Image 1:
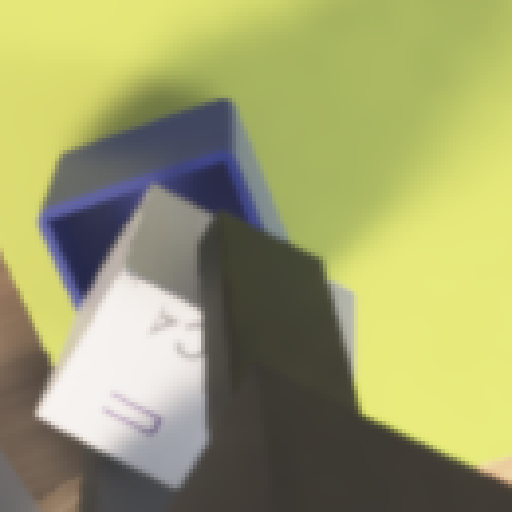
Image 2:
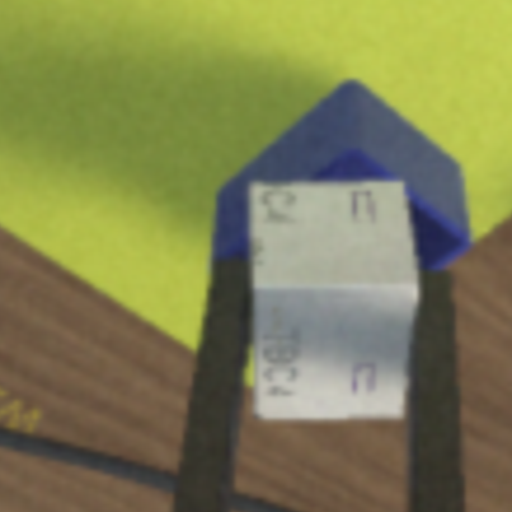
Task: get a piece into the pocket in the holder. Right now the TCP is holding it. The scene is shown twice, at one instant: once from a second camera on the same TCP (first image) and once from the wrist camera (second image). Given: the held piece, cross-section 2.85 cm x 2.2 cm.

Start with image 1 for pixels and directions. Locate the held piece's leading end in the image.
(212, 304)
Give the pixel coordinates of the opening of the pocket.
(178, 293)
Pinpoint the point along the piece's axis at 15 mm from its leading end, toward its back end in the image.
(198, 372)
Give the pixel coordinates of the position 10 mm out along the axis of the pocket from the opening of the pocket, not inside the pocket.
(174, 334)
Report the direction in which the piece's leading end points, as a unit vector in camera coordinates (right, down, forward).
[0.14, -0.30, 0.94]
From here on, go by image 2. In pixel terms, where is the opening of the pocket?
(339, 255)
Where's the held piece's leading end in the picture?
(323, 251)
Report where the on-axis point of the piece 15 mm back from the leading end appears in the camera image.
(329, 323)
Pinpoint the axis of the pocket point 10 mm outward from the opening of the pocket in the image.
(339, 298)
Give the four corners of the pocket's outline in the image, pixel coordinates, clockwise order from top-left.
(216, 268), (353, 155), (464, 243), (327, 344)
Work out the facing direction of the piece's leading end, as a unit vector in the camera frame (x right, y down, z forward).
[-0.08, -0.75, 0.66]
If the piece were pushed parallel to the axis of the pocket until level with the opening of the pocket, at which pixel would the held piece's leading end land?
(323, 236)
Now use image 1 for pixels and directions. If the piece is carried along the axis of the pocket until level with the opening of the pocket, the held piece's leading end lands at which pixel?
(212, 290)
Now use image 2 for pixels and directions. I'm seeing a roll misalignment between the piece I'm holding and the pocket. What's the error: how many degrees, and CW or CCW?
41.6° CCW
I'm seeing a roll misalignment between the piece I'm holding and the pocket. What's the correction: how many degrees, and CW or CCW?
41.6° CW
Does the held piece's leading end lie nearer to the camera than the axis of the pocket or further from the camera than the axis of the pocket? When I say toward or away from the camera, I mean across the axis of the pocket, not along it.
nearer
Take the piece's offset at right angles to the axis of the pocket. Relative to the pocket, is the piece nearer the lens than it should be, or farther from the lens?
Nearer
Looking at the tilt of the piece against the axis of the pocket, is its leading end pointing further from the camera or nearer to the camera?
nearer
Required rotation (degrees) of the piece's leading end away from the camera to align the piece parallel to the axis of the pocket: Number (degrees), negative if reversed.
4.0
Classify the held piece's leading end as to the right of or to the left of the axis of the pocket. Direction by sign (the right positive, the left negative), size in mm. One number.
-2.5
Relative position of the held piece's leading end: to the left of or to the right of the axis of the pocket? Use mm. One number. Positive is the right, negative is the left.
-2.5
